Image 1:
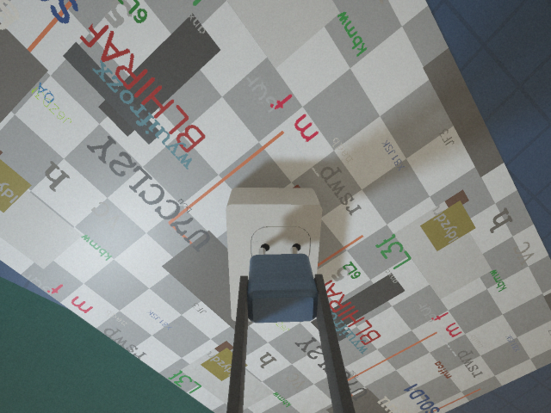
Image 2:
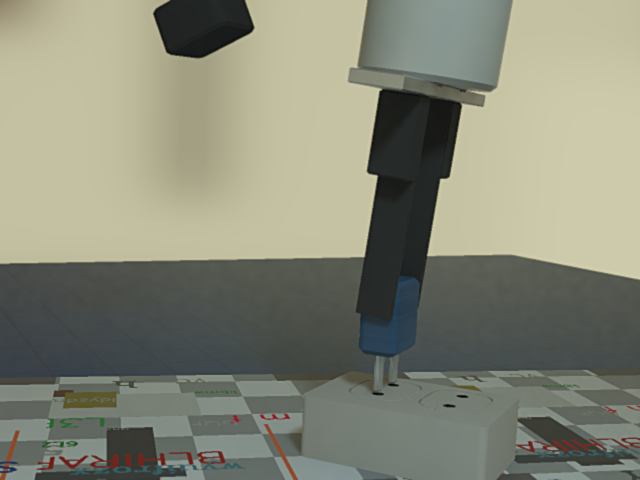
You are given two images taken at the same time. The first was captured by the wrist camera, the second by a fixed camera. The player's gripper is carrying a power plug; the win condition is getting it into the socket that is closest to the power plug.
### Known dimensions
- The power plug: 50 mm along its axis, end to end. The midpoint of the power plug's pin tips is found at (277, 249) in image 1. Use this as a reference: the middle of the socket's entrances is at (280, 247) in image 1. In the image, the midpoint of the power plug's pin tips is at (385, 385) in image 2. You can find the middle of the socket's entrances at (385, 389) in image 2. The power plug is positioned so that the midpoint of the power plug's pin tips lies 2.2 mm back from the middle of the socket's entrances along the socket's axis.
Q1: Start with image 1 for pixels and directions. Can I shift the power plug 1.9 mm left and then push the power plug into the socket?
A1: No. That move goes the wrong way. Move the power plug 1.9 mm right. Then push it straight in.
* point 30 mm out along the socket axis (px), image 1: (283, 277)
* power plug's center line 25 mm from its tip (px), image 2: (388, 333)
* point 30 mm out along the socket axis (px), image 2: (389, 326)
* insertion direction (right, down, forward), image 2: [-0.04, 0.99, 0.10]
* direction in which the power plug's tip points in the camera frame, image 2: [-0.05, 0.99, 0.10]
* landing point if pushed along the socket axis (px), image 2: (384, 390)
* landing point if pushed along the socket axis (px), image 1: (277, 248)

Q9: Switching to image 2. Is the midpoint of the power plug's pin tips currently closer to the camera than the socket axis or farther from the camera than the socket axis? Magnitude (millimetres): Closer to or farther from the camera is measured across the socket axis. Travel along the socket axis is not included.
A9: closer, 1.8 mm

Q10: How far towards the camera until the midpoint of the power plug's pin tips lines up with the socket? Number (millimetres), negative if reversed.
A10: -1.8
